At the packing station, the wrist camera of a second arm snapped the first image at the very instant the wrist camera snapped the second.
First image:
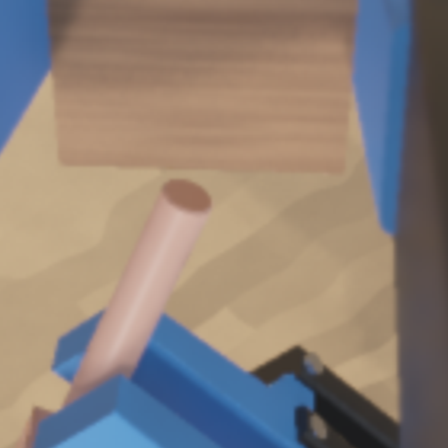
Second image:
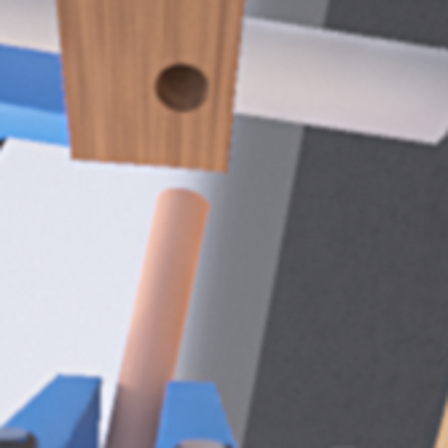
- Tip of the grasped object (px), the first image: [188, 194]
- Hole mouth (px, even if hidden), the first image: [209, 77]
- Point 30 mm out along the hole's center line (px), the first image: [208, 234]
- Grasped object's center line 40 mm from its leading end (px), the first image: [104, 373]
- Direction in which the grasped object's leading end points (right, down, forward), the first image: [0.39, -0.85, -0.34]
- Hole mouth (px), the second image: [181, 88]
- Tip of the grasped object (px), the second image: [183, 199]
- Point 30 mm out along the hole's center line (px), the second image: [163, 206]
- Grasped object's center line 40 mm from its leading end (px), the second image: [134, 432]
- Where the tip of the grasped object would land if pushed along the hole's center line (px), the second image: [196, 105]
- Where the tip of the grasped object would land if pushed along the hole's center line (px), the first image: [188, 66]
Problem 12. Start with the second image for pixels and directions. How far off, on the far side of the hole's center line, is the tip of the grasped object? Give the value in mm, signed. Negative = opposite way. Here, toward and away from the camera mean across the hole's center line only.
3.1
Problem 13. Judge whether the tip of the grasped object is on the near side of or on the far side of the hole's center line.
Far side
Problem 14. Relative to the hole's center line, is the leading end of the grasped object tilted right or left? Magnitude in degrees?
Right, 3°
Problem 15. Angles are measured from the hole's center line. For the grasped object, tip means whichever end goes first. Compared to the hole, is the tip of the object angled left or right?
Right.
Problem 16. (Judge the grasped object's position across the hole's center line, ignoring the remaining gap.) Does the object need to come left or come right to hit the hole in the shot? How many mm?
Left, 3.0 mm
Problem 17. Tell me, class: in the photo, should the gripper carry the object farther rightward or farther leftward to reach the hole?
It should carry it farther leftward.
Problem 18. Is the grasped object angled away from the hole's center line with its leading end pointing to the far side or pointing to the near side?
Near side
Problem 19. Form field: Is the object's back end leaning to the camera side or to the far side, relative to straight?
The back end leans 22° to the far side.
